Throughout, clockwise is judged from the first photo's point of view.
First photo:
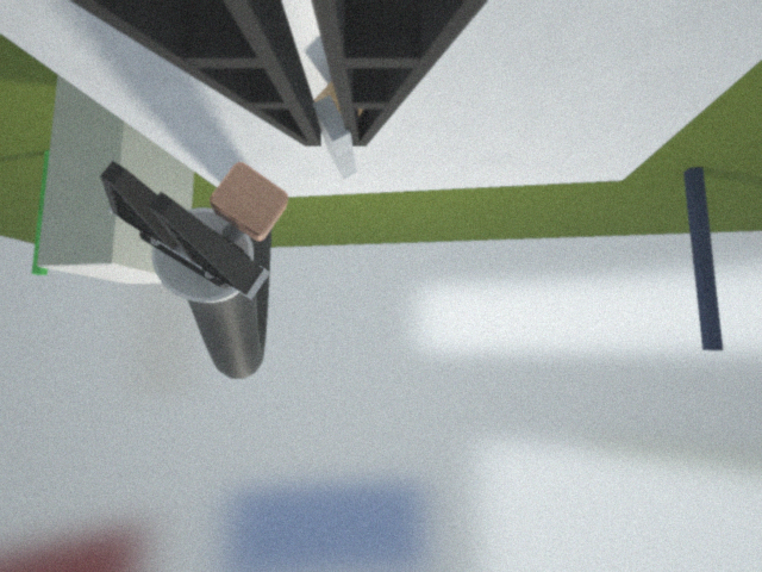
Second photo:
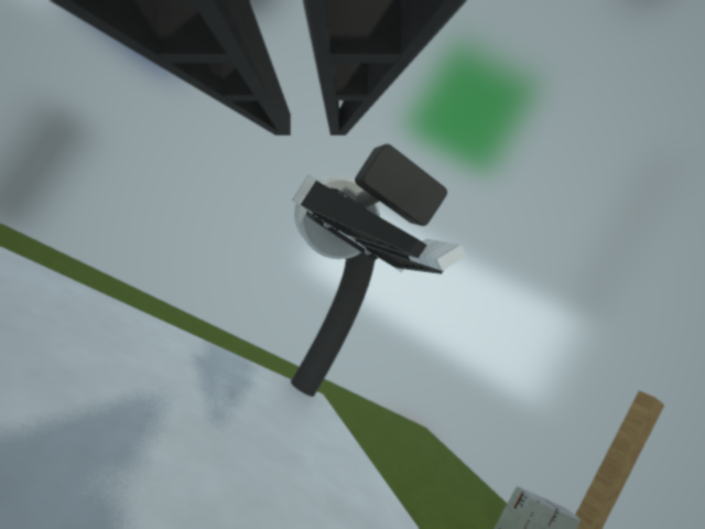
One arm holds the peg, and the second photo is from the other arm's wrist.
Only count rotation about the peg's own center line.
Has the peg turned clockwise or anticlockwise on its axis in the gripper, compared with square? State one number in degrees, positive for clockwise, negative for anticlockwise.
-28
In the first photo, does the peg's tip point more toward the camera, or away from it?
away
